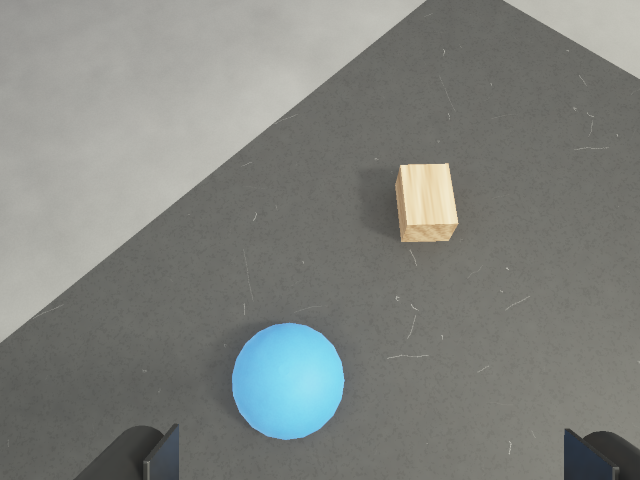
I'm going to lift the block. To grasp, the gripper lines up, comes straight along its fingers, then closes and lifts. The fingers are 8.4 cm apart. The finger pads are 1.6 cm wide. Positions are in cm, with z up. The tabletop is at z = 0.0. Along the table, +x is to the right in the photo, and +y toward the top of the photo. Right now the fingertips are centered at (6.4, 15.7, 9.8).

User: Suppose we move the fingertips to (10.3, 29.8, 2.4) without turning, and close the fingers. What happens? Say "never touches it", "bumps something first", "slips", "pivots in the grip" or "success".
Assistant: never touches it

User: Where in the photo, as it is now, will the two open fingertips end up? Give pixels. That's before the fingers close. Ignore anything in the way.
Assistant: (339, 138) and (513, 139)

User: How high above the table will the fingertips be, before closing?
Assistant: 2.4 cm

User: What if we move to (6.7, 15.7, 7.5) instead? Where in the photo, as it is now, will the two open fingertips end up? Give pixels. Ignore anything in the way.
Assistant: (215, 460) and (536, 464)

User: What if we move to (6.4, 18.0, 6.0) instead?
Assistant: (221, 376) and (491, 379)
